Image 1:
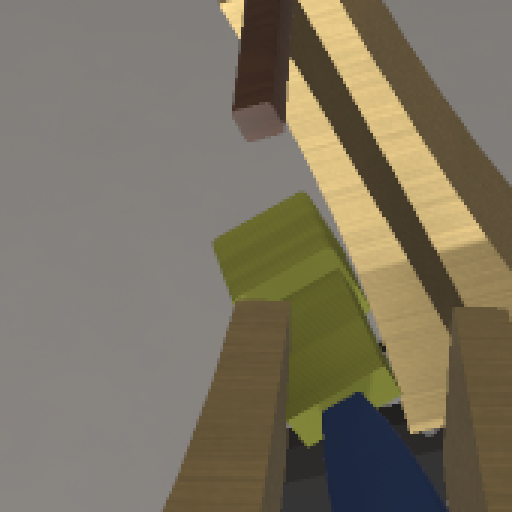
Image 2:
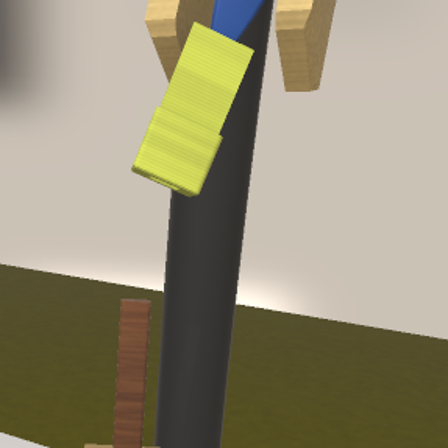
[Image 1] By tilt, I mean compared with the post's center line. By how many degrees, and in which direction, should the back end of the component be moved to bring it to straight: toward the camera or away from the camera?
8°, away from the camera
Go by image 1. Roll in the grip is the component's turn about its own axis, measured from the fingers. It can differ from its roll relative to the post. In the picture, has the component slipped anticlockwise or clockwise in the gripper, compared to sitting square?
anticlockwise
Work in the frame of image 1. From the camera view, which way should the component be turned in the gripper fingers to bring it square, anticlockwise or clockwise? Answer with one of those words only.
clockwise
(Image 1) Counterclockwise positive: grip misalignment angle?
+25°
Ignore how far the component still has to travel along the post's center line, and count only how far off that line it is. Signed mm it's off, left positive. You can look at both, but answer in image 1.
-3.4 mm
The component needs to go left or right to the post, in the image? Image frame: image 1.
Left
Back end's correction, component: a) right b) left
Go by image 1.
b
